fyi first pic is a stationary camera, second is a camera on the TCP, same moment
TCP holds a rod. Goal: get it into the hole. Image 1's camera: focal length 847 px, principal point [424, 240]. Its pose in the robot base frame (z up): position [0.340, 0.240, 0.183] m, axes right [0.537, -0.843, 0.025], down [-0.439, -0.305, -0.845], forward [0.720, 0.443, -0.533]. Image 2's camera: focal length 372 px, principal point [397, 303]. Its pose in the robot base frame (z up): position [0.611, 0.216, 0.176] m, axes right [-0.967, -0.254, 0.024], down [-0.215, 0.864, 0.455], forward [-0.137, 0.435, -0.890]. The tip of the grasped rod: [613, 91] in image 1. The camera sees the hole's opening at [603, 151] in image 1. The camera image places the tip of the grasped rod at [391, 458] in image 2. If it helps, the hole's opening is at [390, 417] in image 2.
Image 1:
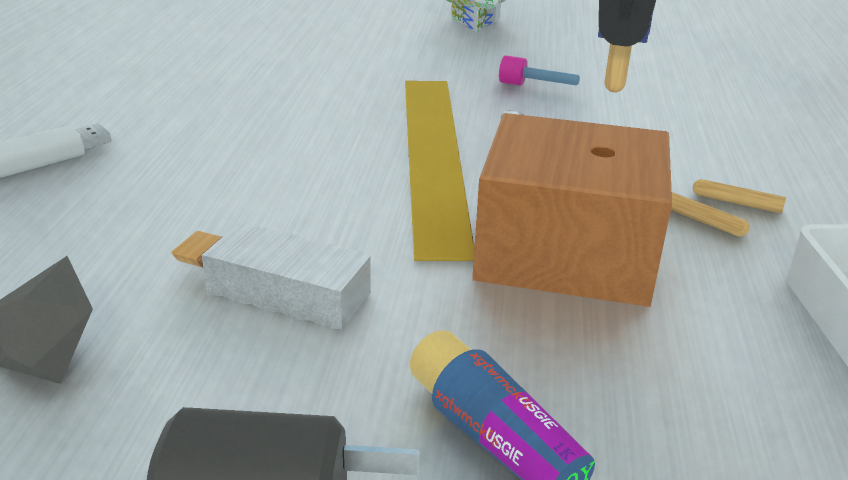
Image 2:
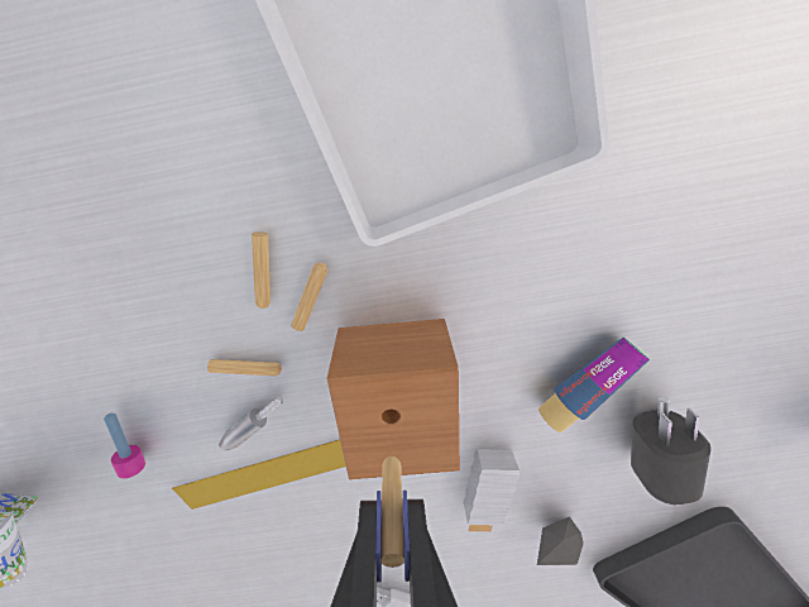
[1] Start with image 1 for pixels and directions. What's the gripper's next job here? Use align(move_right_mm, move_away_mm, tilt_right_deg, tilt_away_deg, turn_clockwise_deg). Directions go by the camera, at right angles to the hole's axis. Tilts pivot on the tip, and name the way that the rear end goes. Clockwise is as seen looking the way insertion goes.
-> align(-0.4, 0.0, 0, 0, 0)
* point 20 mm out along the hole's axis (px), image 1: [612, 93]
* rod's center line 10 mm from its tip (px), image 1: [618, 60]
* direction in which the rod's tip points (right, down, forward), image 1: [-0.03, 0.85, 0.53]
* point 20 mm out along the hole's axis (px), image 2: [391, 457]
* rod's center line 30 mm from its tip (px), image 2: [392, 545]
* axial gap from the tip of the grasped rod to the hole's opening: 20.8 mm
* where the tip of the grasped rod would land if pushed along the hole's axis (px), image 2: [391, 416]
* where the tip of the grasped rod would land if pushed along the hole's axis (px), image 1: [604, 151]
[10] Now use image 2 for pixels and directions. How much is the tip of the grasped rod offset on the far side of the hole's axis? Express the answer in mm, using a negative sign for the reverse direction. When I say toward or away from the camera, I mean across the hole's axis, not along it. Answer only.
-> -0.4
